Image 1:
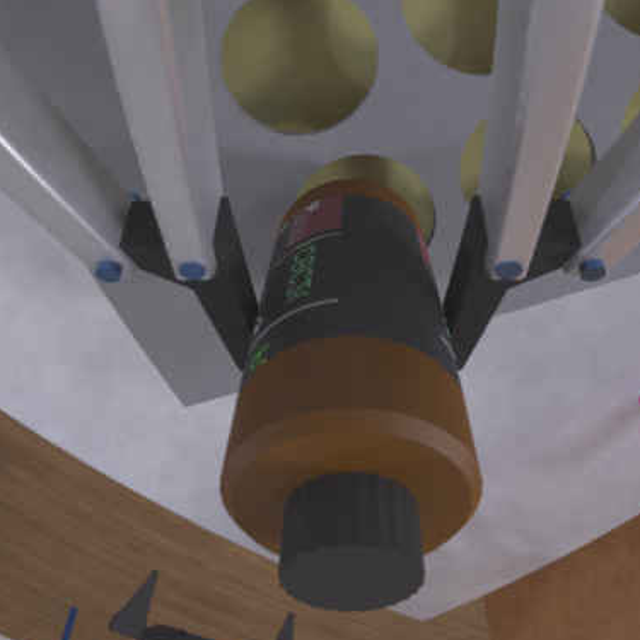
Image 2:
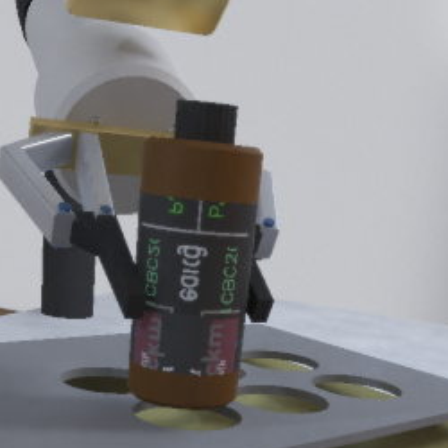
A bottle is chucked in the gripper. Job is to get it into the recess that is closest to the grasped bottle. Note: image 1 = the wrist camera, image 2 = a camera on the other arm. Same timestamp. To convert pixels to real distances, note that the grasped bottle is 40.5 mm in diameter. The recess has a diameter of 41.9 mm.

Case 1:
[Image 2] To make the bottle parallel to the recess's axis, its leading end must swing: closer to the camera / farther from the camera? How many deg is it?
0 deg
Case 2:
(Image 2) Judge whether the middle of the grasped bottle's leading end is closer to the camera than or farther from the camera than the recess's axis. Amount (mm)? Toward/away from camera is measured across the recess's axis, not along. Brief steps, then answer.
Image 2: leading end at (181, 395), recess at (187, 413)
Image 1: leading end at (350, 244), recess at (364, 223)
Let g be the gap along the axis, d the offset away from image 2's camera, and s the offset to the right in image 2
s ≈ -2.6 mm
In image 2 it looks 6.4 mm out along the axis: 0.96 g + 0.29 d = 6.4
In image 1 it looks 5.8 mm out along the axis: 0.41 g - 0.83 d + 0.38 s = 5.8
Solving: g = 8.0 mm, d = -4.3 mm
=> Closer, 4.3 mm
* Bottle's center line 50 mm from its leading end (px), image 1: (350, 356)
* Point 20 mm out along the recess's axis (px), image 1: (365, 254)
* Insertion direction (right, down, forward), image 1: [-0.01, -0.61, 0.80]
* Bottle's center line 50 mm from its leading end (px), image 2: (193, 258)
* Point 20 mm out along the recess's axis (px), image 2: (192, 361)
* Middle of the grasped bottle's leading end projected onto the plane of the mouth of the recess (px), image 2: (180, 415)
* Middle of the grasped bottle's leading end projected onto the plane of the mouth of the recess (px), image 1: (350, 232)
